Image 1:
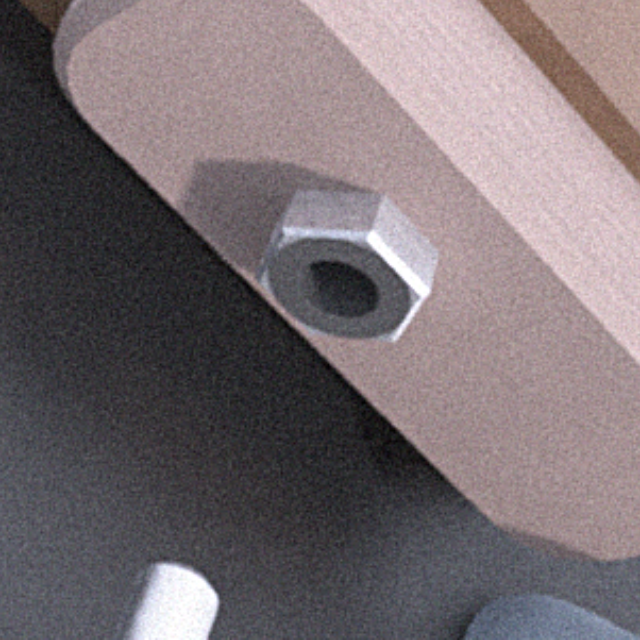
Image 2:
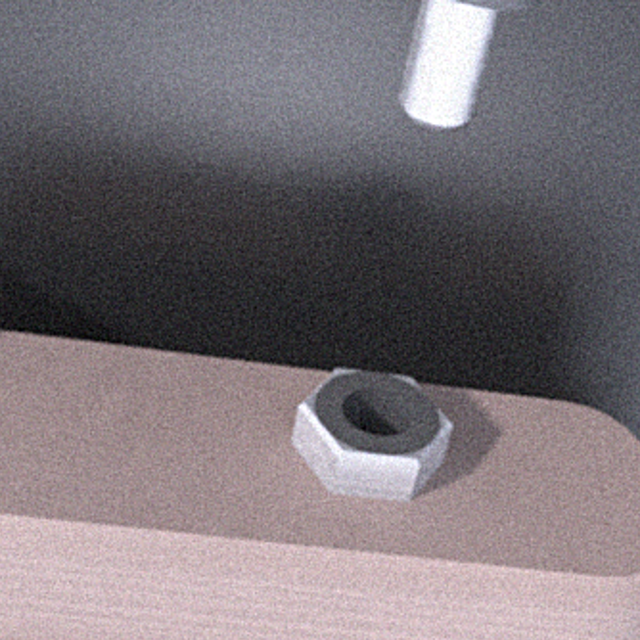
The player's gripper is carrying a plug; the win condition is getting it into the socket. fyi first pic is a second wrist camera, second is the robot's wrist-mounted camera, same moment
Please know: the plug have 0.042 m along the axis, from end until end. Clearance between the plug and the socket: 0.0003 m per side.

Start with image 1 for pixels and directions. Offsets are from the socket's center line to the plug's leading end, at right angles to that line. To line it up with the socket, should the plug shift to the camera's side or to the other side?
the camera's side
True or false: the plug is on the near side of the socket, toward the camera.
False
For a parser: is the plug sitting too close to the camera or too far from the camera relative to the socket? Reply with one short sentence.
It is too far from the camera.
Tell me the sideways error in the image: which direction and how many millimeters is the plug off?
Left, 3.8 mm
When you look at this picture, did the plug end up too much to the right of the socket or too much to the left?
left
